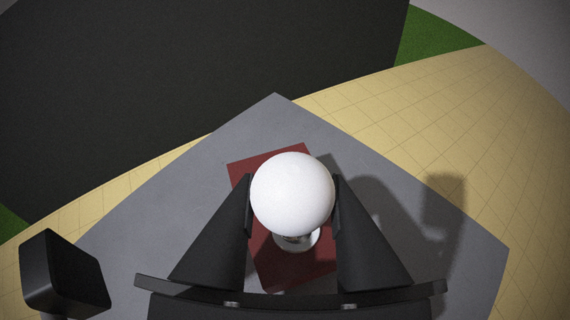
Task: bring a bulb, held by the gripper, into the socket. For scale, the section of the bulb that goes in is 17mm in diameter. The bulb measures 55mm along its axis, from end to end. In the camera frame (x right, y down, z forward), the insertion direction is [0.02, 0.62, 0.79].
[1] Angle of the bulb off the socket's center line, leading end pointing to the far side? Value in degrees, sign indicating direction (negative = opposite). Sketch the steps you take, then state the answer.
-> Leading end at [292, 227]
50 mm back along its center line: [292, 178]
If it were straight, that would be at [292, 178]
The difference has a component of 0.0 px to the far side
At about 2.26 px/mm, that's 0.0 / 2.26 = 0.0 mm
Its tail end leans asin(0.0 / 50) = 0° that way
Answer: 0

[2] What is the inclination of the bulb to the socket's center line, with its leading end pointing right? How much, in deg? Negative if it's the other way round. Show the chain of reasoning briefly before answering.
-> Leading end at [292, 227]
50 mm back along its center line: [292, 178]
If it were straight, that would be at [292, 178]
The difference has a component of 0.0 px left
At about 2.71 px/mm, that's 0.0 / 2.71 = 0.0 mm
Its tail end leans asin(0.0 / 50) = 0° that way
Answer: 0
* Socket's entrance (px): [295, 228]
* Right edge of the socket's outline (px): [312, 229]
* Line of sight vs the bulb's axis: 21°
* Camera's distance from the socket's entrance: 13.3 cm
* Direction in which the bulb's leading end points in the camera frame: [0.02, 0.62, 0.79]
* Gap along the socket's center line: 2.0 mm
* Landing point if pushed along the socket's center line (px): [292, 228]
